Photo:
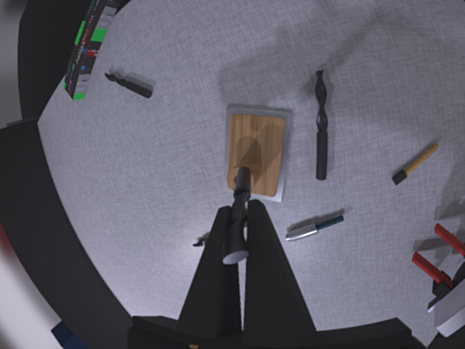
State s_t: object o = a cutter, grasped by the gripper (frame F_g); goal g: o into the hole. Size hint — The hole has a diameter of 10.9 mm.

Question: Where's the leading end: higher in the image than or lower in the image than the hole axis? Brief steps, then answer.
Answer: Leading end at (244, 172), hole at (239, 180)
Gap along the axis ≈ 10.9 mm
Pushed straight in, it lands at (248, 168)
Its miss has a component of 13.6 px toward the top of the picture
Scale that way ≈ 1.1 px/mm
Offset = 13.6 / 1.1 = 12.4 mm
So: higher

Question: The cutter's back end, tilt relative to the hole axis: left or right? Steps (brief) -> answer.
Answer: Leading end at (244, 172)
50 mm back along its center line: (241, 200)
If it were straight, that would be at (218, 198)
The difference has a component of 22.6 px right
At about 1.65 px/mm, that's 22.6 / 1.65 = 13.7 mm
Its back end leans asin(13.7 / 50) = 16° that way, so its leading end points left
So: right

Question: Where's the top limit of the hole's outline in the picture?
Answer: (240, 175)

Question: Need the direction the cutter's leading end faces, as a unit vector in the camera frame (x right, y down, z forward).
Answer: [0.08, -0.32, 0.94]
